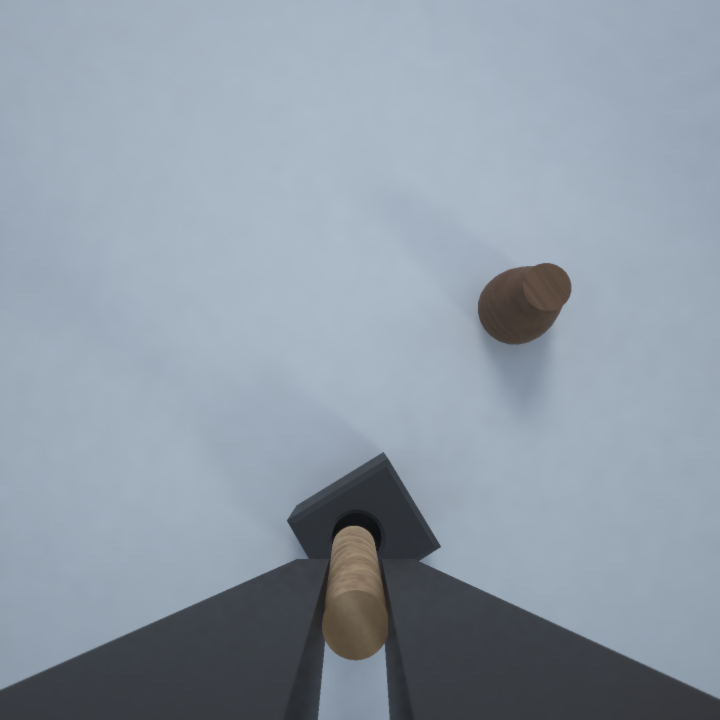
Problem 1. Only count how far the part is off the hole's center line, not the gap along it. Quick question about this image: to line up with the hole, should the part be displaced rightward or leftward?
It should be displaced rightward.

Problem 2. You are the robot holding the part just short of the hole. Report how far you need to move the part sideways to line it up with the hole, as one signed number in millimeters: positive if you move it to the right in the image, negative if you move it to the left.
+0.6 mm

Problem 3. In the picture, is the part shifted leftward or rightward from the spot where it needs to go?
It's shifted leftward.
